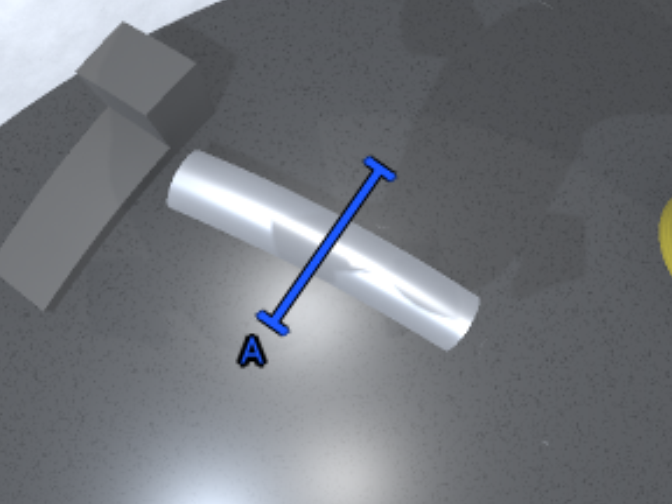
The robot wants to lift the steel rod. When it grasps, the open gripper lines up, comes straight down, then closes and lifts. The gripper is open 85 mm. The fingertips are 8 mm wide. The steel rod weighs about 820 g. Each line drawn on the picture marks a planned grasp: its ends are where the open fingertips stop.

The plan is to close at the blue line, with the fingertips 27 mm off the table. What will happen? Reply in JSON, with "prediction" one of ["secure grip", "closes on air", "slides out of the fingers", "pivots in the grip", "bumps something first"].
{"prediction": "slides out of the fingers"}
